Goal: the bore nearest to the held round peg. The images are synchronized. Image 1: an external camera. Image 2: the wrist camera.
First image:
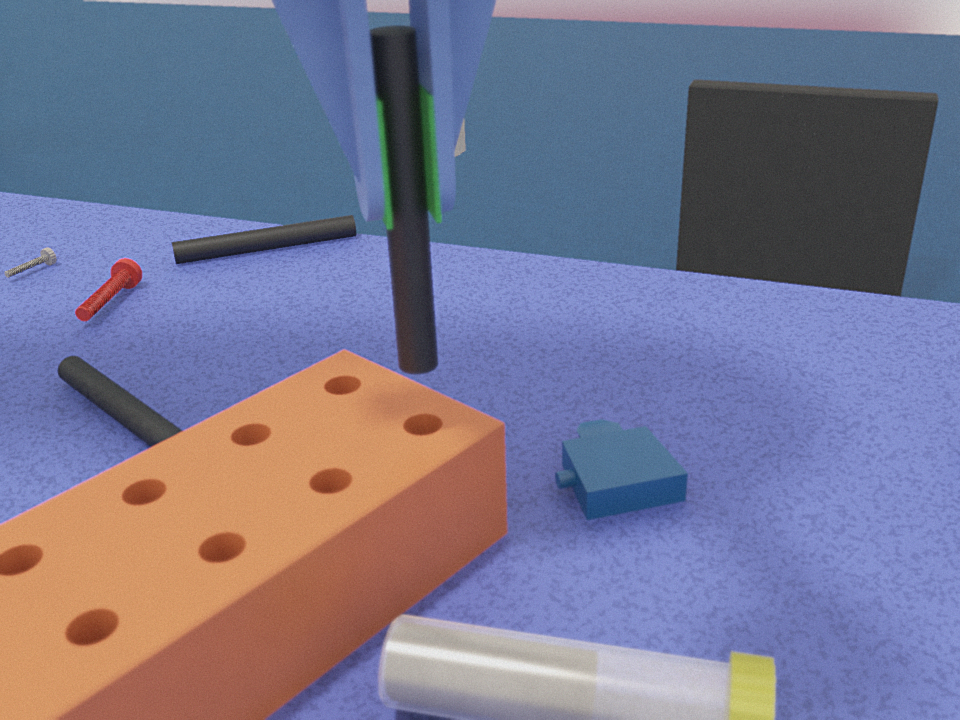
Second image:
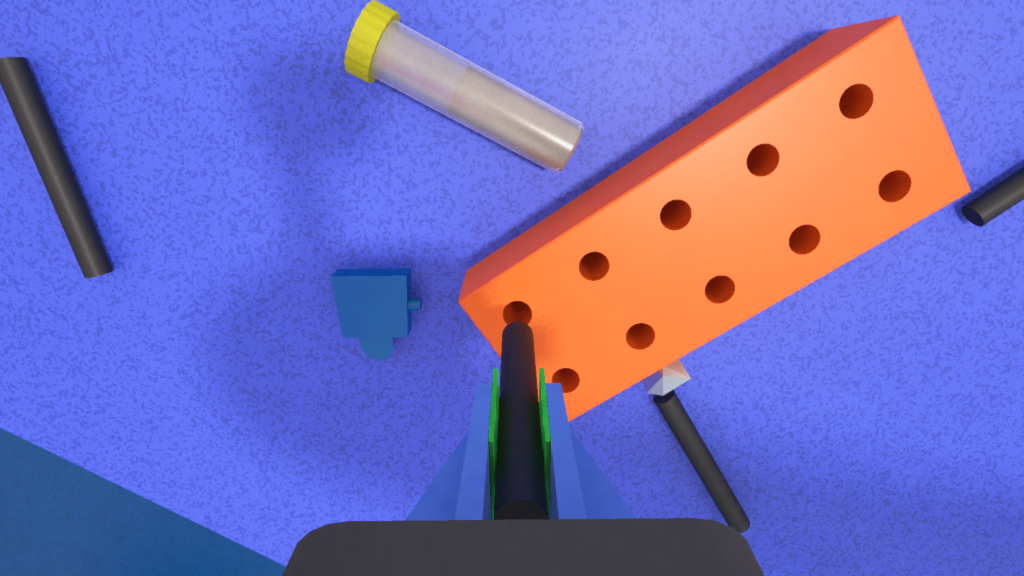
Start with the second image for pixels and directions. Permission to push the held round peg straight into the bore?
Yes. It's lined up and straight, so slide it straight in.
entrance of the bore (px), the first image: [422, 424]
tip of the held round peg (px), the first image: [418, 364]
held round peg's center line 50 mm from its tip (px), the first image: [401, 153]
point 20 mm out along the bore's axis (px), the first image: [417, 351]
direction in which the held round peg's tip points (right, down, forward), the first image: [0.04, 0.87, 0.49]
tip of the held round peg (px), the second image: [517, 335]
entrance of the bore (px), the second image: [517, 314]
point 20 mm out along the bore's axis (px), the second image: [517, 340]
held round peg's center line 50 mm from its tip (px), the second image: [519, 435]
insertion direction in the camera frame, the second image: [0.01, -0.33, 0.94]
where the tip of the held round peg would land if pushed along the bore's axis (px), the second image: [517, 314]
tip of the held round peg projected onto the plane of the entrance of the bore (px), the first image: [422, 424]
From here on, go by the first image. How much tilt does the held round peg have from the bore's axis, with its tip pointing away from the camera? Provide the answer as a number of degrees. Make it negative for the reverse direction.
0
